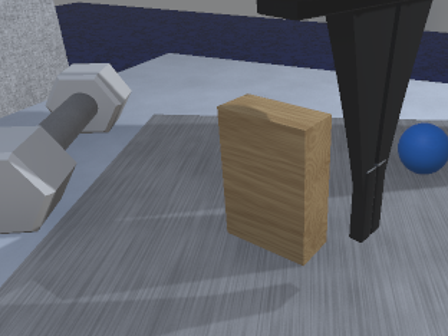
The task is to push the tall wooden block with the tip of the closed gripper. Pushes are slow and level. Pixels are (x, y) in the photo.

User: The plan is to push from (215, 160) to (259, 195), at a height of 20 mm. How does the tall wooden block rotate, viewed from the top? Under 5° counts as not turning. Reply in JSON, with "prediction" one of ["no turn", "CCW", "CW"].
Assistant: {"prediction": "no turn"}
